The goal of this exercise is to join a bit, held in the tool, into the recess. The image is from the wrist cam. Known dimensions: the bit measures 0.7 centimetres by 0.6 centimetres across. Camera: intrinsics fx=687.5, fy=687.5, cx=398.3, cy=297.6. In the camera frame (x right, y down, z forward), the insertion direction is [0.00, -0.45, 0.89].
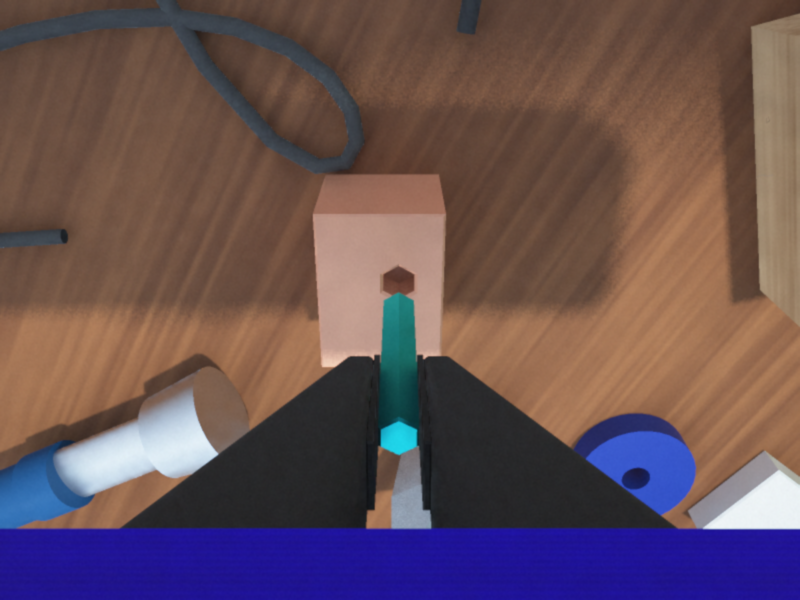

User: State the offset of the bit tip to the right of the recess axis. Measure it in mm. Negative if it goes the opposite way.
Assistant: 0
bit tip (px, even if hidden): [398, 307]
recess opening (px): [398, 283]
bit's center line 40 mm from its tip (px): [398, 432]
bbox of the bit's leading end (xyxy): [385, 294, 411, 319]
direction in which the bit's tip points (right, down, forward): [0.00, -0.45, 0.89]
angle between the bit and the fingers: 11°
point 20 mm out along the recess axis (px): [398, 329]
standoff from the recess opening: 11 mm
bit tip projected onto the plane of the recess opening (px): [398, 283]
